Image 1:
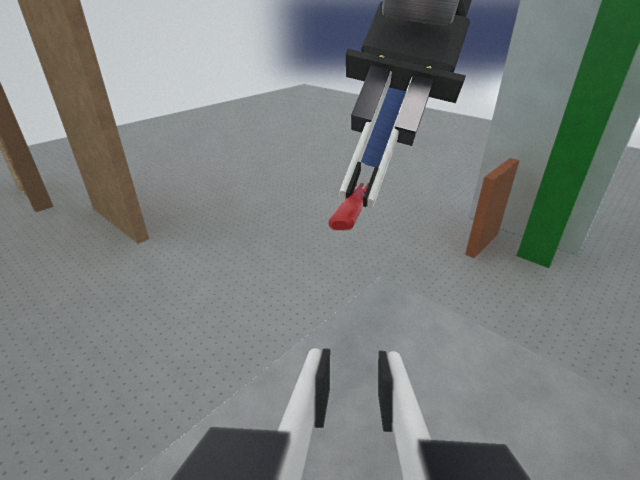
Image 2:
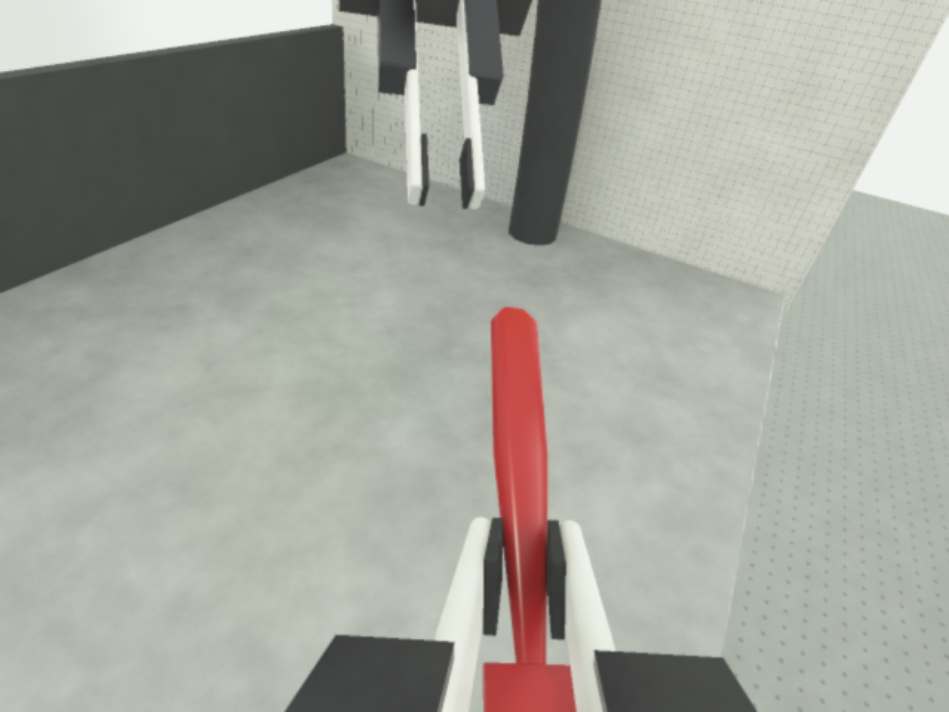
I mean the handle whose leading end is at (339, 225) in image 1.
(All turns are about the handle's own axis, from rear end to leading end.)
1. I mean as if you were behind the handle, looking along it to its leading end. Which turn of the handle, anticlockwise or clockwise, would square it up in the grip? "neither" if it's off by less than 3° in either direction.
Anticlockwise

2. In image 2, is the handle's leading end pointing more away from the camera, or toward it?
Away

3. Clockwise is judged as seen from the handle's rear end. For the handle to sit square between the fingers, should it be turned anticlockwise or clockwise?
Anticlockwise

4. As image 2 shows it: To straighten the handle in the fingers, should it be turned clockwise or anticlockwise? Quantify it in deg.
Anticlockwise, 15°

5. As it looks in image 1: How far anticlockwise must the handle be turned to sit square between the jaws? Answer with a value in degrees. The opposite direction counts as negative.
-15
